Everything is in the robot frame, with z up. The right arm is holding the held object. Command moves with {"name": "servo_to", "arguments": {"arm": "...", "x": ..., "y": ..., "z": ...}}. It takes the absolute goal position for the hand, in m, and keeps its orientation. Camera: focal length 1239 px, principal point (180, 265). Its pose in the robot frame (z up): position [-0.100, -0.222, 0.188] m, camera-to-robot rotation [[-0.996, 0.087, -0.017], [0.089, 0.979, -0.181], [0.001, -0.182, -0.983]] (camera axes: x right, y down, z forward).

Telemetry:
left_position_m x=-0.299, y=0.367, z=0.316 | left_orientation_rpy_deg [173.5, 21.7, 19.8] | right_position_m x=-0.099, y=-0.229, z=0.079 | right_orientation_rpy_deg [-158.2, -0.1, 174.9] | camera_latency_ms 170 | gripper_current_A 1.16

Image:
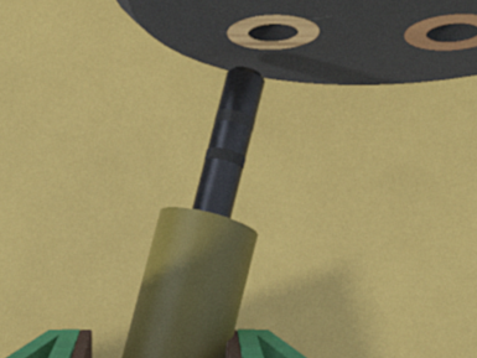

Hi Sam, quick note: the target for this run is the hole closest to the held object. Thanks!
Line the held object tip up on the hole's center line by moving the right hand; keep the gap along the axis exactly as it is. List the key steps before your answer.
Now at x=-0.099, y=-0.229, z=0.079
Move by x=-0.002, y=0.000, z=0.004
x: -0.099 - 0.002 = -0.101
y: -0.229 + 0.000 = -0.229
z: 0.079 + 0.004 = 0.083
Final answer: {"name": "servo_to", "arguments": {"arm": "right", "x": -0.101, "y": -0.229, "z": 0.083}}
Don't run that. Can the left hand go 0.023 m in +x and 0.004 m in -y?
{"name": "servo_to", "arguments": {"arm": "left", "x": -0.276, "y": 0.363, "z": 0.316}}
